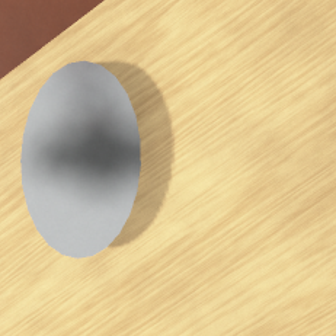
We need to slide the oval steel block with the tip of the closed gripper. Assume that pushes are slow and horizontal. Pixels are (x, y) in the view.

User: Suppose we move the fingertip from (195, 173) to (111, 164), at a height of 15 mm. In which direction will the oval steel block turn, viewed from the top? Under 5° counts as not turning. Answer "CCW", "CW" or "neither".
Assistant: neither
